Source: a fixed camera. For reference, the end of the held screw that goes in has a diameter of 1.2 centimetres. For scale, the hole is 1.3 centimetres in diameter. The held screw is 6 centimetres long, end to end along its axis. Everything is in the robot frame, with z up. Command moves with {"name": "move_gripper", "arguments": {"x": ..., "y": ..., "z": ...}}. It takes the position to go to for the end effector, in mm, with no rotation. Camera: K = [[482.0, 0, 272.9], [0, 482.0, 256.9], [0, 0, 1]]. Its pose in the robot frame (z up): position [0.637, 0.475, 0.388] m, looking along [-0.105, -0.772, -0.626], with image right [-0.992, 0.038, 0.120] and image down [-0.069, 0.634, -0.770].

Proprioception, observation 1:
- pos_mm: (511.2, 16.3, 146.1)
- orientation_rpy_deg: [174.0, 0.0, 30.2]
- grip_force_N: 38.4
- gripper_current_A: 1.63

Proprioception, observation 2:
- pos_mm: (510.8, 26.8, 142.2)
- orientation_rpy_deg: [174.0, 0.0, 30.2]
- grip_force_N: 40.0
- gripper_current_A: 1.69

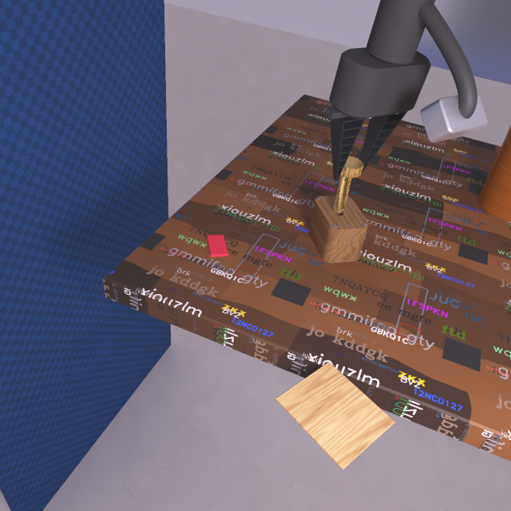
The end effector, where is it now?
(510.8, 26.8, 142.2)
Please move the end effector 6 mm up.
{"name": "move_gripper", "arguments": {"x": 510.8, "y": 26.8, "z": 148.2}}
